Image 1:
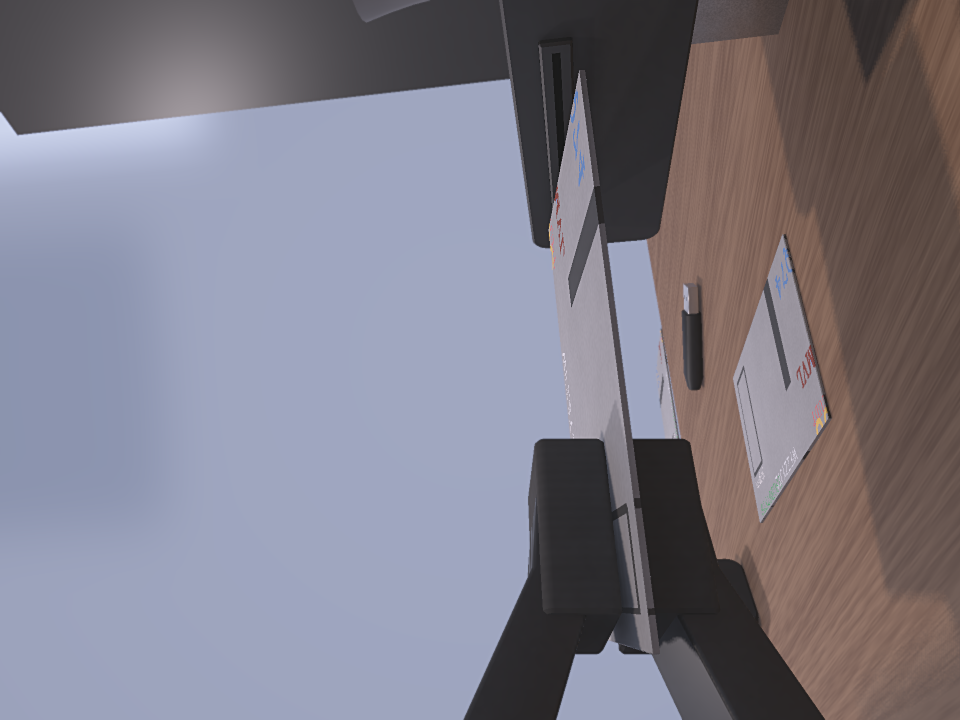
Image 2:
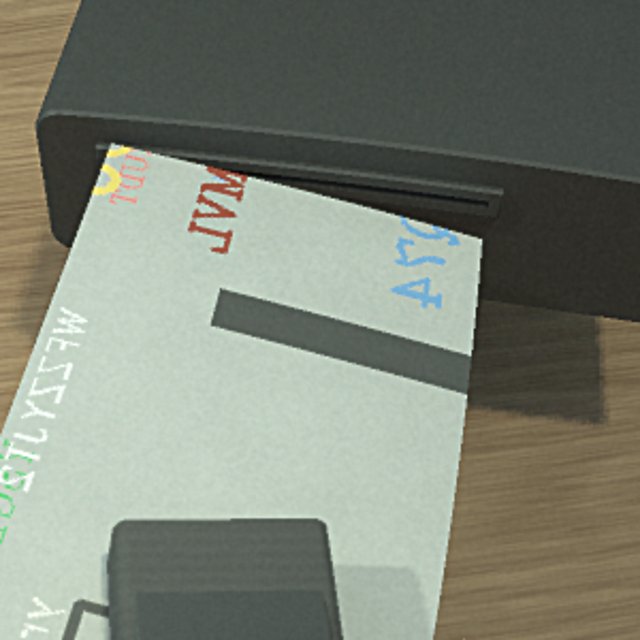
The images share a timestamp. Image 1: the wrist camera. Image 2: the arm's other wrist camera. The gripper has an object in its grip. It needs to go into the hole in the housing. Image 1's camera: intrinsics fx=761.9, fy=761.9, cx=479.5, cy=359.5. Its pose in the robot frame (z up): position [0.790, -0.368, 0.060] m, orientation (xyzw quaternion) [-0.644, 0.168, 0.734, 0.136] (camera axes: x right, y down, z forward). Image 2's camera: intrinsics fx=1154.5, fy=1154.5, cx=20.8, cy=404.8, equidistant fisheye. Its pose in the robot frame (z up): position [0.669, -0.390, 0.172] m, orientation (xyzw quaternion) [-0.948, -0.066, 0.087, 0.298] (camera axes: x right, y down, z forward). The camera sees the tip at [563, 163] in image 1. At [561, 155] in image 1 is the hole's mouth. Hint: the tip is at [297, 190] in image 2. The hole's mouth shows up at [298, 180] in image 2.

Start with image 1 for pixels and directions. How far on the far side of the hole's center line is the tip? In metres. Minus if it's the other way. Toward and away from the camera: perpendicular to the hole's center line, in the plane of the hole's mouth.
-0.0001

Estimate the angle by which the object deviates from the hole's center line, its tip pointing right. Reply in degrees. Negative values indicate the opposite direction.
-2

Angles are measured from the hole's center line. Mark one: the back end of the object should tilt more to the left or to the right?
left

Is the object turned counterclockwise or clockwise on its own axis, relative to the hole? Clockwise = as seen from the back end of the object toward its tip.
clockwise

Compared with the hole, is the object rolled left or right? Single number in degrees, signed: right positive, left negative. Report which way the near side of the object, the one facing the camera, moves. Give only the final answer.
8

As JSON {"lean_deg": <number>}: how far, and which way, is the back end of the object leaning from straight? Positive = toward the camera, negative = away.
{"lean_deg": -4}

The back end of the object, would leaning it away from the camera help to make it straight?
No
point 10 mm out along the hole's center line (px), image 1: [565, 200]
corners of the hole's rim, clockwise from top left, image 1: [551, 57], [560, 56], [568, 225], [562, 226]
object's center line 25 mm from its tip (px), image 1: [577, 284]
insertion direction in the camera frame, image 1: [-0.03, -0.93, 0.36]
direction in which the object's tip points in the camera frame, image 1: [-0.07, -0.95, 0.30]
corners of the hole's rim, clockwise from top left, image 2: [115, 158], [482, 200], [481, 207], [115, 165]
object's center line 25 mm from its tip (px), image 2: [265, 329]
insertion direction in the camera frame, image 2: [0.25, -0.81, 0.54]
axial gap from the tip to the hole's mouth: 0.0017 m
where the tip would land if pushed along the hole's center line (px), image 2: [298, 182]
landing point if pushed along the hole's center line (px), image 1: [562, 155]
